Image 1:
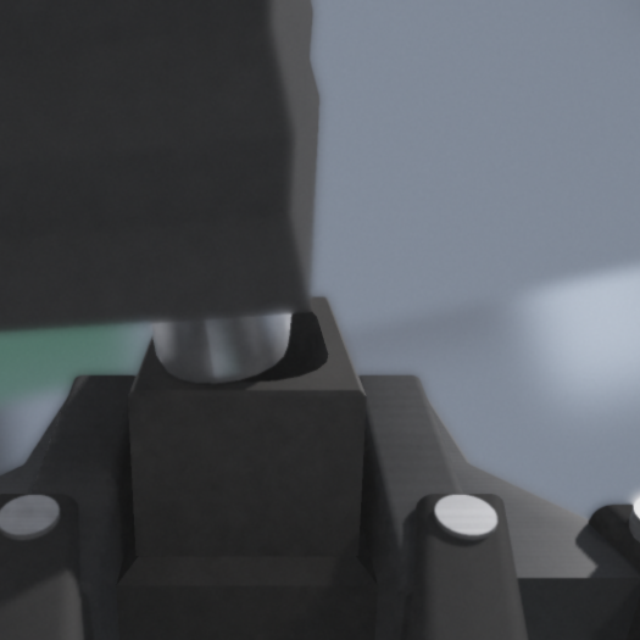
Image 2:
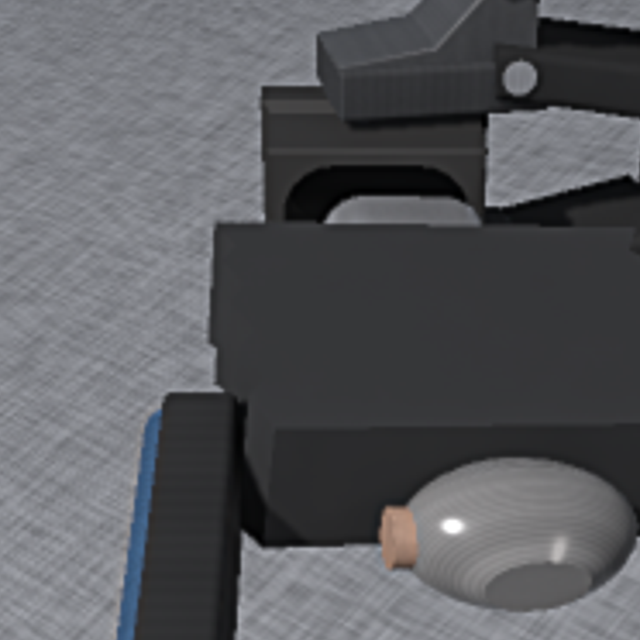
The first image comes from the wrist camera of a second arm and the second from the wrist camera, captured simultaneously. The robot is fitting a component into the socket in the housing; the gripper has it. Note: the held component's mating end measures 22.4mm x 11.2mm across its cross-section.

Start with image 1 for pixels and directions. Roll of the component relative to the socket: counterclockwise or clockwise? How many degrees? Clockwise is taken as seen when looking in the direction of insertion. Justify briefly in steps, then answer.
Across its leading end, its midline runs from x=174, y=326 to x=290, y=318
Matched to the socket, that would run from x=173, y=328 to x=290, y=315
So it's rolled about 6° clockwise
Final answer: Clockwise, 6°
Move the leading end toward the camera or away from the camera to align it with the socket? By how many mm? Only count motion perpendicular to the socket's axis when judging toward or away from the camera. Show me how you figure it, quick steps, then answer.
Image 1: leading end at x=231, y=322, socket at x=247, y=334
Image 2: leading end at x=400, y=231, socket at x=376, y=215
Let g be the gap along the axis, d the offset away from image 1's camera, and s the offset to the right in image 1
s ≈ -1.4 mm
In image 1 it looks 1.1 mm out along the axis: 0.95 g + 0.3 d = 1.1
In image 2 it looks 3.2 mm across the axis (right is positive): -1.0 d + 0.05 s = 3.2
Solving: g = 2.2 mm, d = -3.3 mm
Final answer: Away, 3.3 mm
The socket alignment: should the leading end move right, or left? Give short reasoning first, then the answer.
Leading end at x=231, y=322, socket at x=247, y=334
Gap along the axis ≈ 2.2 mm
Pushed straight in, it lands at x=231, y=345
Its miss has a component of 15.5 px left
Scale that way ≈ 10.73 px/mm
Offset = 15.5 / 10.73 = 1.4 mm
Final answer: Right
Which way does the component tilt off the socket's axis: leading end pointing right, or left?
Right
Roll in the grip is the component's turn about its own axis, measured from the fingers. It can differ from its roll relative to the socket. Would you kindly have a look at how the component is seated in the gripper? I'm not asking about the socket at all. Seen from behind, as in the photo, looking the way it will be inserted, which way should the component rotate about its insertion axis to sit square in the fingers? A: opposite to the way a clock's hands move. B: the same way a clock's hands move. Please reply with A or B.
A
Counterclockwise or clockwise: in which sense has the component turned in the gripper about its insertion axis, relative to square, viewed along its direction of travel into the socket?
Clockwise
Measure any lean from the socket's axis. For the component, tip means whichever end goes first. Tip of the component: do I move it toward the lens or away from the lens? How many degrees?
Toward the lens, 10°
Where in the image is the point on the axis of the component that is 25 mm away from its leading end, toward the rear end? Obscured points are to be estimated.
x=188, y=27
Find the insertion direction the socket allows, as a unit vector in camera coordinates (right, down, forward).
[0.00, 0.95, 0.32]
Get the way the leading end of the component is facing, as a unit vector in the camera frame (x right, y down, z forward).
[0.12, 0.88, 0.47]
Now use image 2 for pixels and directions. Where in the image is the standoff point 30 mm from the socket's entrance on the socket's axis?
x=381, y=314
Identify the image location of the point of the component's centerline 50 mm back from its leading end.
x=490, y=462
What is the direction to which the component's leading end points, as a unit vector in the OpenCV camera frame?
[-0.17, -0.64, 0.75]
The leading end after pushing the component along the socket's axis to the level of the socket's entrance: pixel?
x=399, y=225
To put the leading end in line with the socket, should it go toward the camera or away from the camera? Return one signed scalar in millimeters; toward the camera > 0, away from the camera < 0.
1.7
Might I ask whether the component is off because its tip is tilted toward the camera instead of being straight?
Yes
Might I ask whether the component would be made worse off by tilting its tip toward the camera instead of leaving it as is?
Yes
